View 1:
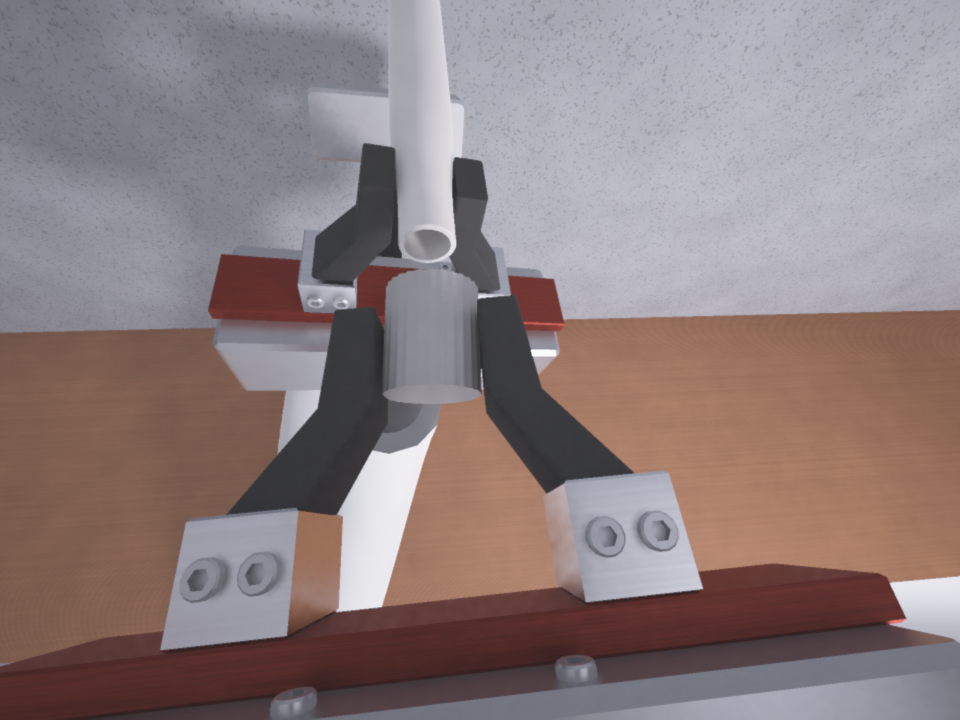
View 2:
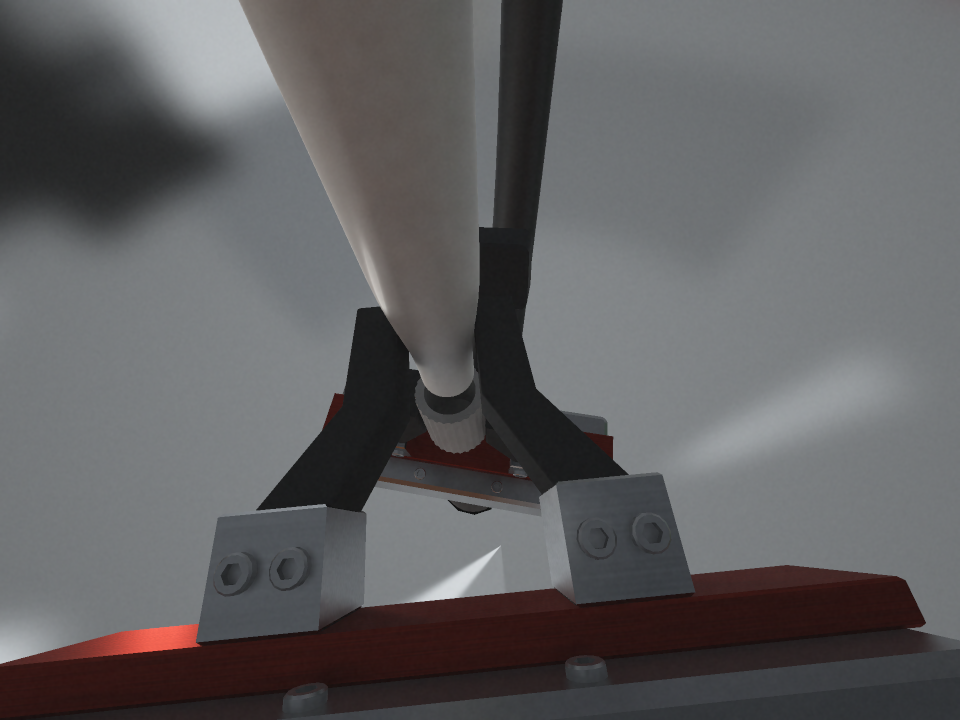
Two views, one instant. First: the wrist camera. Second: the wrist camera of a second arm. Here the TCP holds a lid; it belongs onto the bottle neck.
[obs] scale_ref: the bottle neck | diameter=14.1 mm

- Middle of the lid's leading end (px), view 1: (432, 291)
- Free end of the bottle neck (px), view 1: (427, 245)
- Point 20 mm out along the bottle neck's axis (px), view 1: (431, 315)
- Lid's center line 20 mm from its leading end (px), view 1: (432, 374)
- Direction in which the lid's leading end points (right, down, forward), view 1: [-0.03, -0.95, 0.31]
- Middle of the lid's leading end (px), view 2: (449, 390)
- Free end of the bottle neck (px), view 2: (447, 372)
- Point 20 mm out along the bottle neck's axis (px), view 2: (453, 397)
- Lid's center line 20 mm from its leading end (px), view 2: (456, 418)
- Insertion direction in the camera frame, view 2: [-0.03, -0.45, -0.89]
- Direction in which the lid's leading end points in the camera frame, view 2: [-0.07, -0.56, -0.82]
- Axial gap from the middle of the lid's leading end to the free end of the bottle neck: 13 mm
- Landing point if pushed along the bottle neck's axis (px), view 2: (445, 373)
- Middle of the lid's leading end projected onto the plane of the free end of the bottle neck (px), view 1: (430, 246)
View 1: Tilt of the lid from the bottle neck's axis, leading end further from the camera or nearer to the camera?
Nearer
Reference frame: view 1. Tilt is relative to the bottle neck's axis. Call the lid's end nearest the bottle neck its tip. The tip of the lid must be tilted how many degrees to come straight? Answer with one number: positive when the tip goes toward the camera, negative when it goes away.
-7°
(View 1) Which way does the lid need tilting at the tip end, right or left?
Left
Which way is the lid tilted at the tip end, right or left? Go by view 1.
Right
